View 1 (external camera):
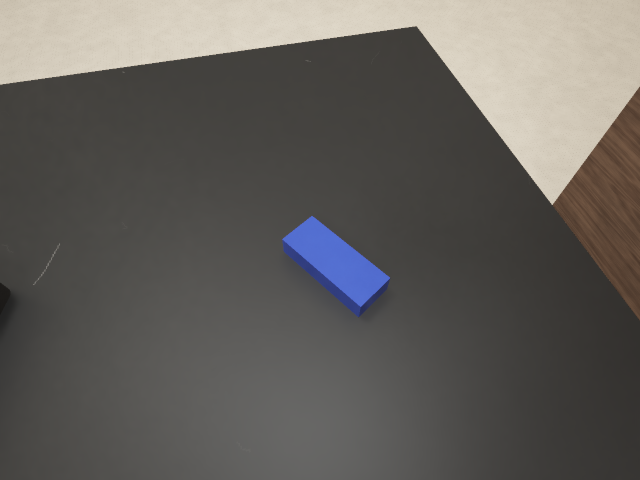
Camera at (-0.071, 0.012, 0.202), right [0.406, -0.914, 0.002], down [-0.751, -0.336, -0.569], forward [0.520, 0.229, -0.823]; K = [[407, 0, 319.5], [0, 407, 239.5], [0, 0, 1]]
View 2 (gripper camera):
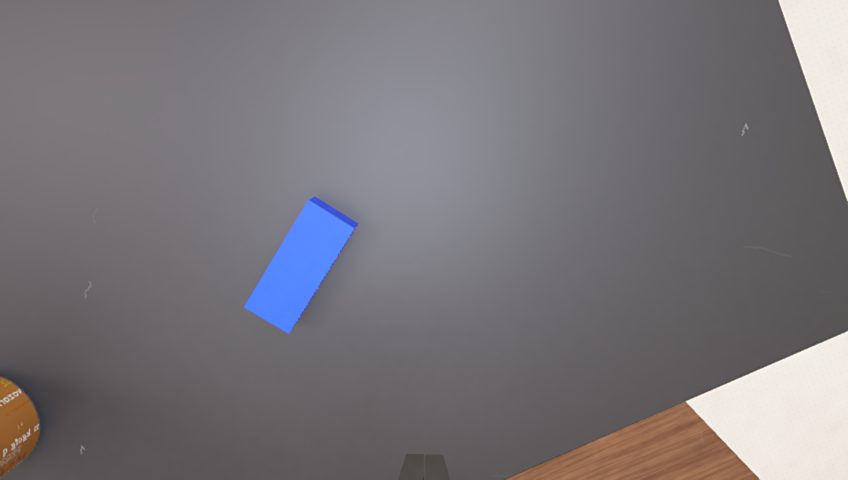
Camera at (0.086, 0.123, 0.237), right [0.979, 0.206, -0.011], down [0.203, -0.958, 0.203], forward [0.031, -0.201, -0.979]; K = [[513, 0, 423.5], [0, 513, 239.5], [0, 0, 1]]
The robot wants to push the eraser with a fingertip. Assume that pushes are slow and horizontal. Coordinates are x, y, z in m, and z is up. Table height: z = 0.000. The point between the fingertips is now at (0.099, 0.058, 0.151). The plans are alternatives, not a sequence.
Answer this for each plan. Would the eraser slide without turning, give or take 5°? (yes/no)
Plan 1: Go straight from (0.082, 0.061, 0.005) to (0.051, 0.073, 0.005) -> no
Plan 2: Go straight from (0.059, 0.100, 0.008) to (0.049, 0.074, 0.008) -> yes
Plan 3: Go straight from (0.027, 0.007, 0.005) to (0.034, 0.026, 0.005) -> yes
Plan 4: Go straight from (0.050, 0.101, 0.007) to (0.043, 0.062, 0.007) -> yes
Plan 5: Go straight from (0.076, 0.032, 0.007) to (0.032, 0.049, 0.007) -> no
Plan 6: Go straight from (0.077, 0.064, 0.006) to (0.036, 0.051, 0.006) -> no
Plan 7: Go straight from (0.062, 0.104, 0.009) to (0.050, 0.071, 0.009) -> yes
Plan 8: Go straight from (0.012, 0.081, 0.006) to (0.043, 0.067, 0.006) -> no
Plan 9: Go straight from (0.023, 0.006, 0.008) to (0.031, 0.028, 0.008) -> yes
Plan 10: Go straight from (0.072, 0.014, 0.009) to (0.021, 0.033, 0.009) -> no
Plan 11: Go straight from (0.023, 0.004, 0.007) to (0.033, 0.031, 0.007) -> yes
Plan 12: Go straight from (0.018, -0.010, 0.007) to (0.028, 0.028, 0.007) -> yes
